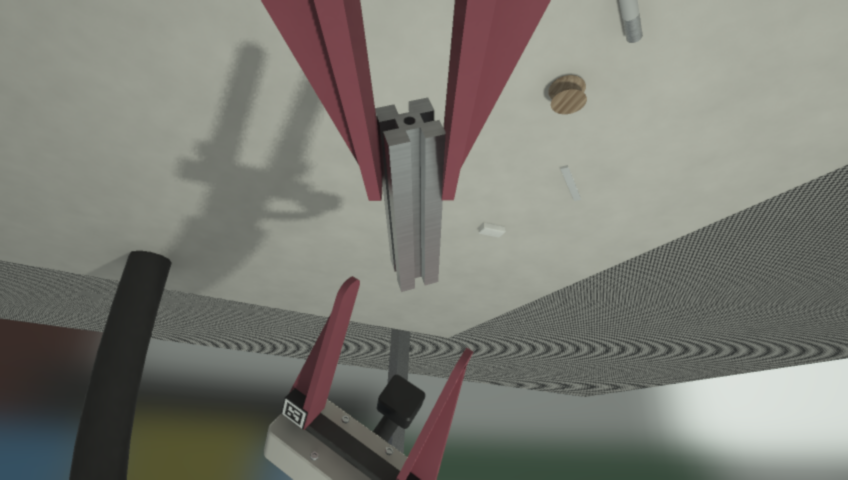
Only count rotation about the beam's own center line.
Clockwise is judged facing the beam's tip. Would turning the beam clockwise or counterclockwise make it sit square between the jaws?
counterclockwise
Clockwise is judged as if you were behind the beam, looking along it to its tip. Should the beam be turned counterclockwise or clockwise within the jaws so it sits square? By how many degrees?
clockwise, 17°
